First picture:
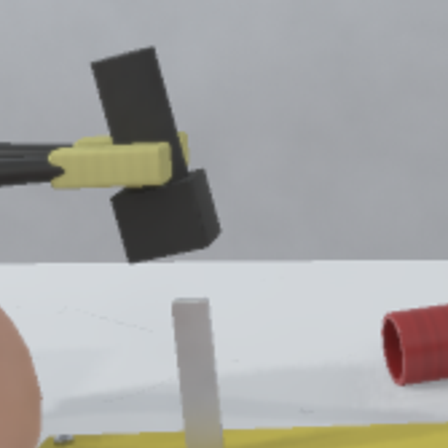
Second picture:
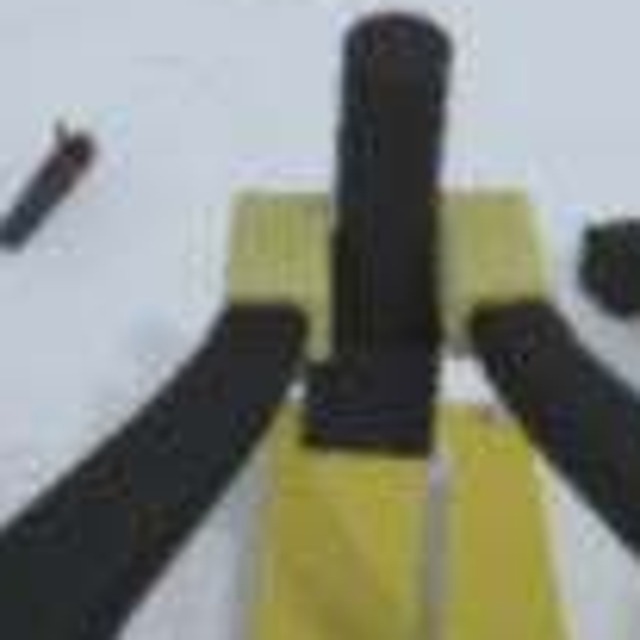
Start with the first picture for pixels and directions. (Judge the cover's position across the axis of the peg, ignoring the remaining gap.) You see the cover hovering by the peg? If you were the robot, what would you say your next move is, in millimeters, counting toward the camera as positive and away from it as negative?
+7 mm
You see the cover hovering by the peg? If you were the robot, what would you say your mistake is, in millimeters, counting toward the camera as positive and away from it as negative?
-7 mm
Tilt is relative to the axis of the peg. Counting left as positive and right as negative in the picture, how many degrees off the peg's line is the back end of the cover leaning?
9°
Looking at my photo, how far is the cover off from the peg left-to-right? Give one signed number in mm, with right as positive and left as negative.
-2 mm
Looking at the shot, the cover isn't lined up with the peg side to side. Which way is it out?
Left
